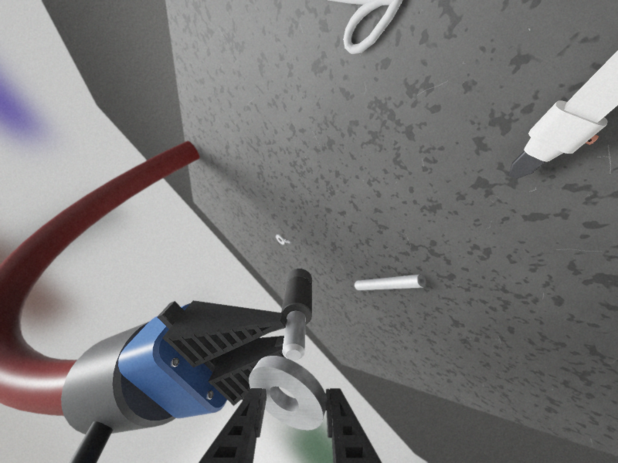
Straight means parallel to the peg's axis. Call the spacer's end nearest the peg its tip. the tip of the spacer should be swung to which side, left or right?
left
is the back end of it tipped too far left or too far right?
left
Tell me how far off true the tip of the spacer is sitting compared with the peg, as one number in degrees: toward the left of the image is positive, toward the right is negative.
-22.4°
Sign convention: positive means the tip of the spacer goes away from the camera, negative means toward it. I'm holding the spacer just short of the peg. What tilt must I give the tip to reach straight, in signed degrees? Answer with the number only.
2.7
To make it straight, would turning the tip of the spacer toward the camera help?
No
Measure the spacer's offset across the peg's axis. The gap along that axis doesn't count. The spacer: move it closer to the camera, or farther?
Farther
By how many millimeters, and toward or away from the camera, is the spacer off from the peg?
3.1 mm toward the camera.
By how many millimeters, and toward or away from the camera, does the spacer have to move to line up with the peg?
3.1 mm away from the camera.
